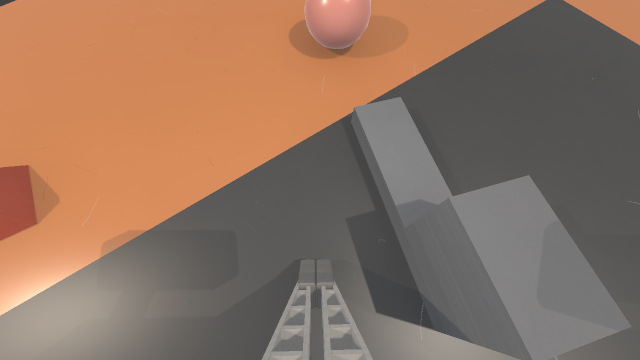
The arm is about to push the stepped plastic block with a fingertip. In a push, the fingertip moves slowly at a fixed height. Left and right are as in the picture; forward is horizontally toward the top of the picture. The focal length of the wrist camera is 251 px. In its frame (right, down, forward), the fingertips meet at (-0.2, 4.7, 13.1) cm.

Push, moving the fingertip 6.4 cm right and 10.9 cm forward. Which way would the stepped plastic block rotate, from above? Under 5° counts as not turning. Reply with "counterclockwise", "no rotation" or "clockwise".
clockwise
